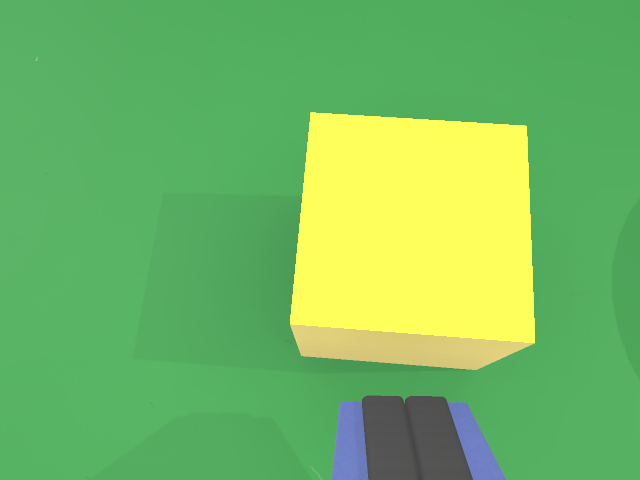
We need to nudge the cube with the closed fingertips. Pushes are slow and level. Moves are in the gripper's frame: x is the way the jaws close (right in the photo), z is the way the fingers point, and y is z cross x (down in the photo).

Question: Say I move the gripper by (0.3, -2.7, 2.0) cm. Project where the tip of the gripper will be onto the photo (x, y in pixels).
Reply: (408, 275)

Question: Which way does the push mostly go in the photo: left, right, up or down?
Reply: up

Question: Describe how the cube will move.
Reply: It slides along with almost no turn.
